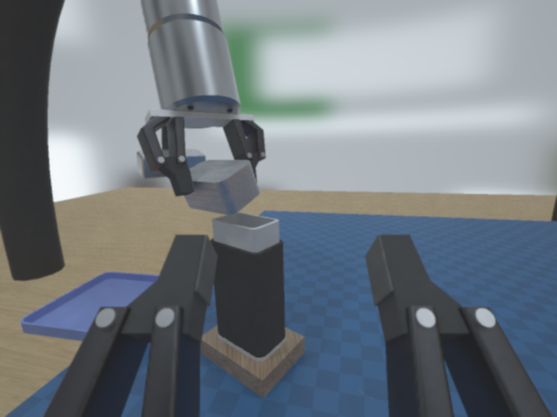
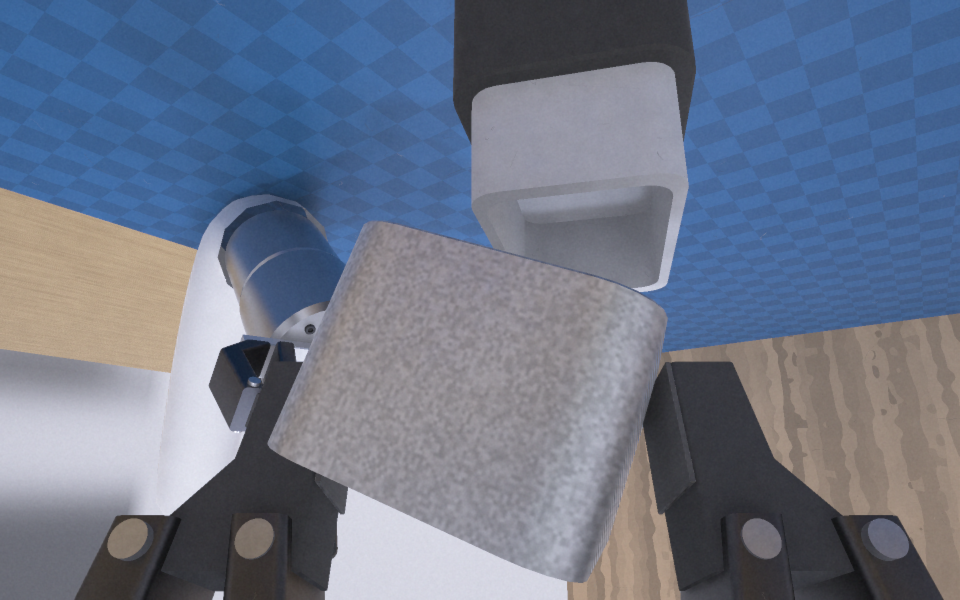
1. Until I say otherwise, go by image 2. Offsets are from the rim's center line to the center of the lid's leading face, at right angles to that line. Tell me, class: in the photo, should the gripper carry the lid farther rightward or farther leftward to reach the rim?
It should carry it farther rightward.

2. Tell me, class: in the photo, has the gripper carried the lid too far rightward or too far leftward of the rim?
It has carried it too far leftward.

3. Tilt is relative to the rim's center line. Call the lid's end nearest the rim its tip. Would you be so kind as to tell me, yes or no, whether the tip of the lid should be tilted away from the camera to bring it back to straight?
Yes

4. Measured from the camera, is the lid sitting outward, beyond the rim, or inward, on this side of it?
Inward

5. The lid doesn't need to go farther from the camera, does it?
Yes, it does.

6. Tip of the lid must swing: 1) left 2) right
1

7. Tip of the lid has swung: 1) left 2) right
2
